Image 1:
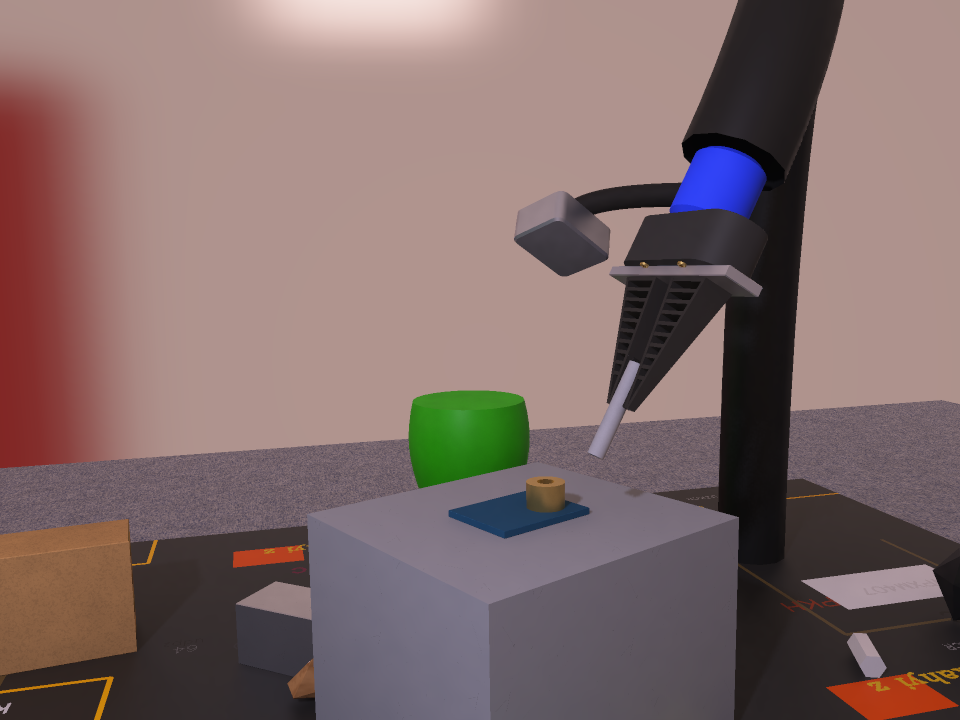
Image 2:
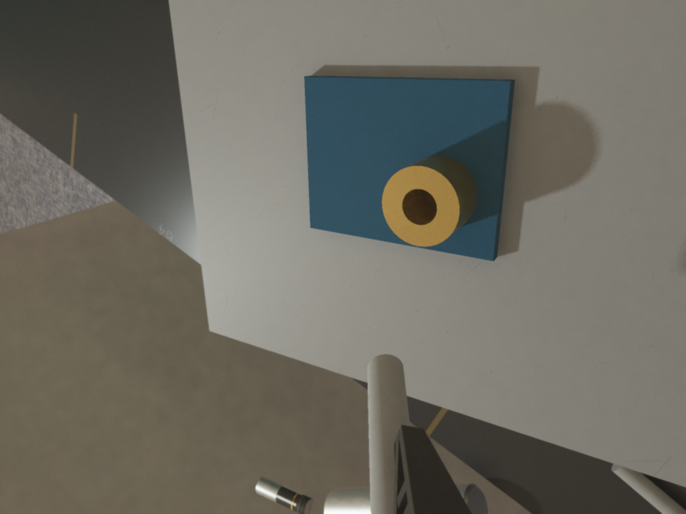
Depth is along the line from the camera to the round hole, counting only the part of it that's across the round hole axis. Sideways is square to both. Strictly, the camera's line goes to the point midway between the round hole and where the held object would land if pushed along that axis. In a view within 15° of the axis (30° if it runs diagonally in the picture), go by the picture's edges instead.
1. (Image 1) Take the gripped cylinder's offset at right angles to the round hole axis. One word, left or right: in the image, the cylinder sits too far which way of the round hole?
right
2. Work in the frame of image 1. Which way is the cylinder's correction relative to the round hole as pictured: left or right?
Left
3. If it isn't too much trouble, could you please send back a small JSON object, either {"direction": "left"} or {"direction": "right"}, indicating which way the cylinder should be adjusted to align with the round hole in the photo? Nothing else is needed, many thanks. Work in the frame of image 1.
{"direction": "left"}
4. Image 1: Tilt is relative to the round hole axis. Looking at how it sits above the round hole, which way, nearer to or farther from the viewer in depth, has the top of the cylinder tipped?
Away from the viewer
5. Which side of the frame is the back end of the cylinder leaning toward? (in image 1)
Right
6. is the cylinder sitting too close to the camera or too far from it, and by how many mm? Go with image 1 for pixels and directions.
too close to the camera, 25.9 mm
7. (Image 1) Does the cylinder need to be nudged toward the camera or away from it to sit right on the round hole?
Away from it
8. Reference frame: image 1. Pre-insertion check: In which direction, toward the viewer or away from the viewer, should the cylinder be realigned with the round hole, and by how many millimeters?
Away from the viewer, 25.9 mm
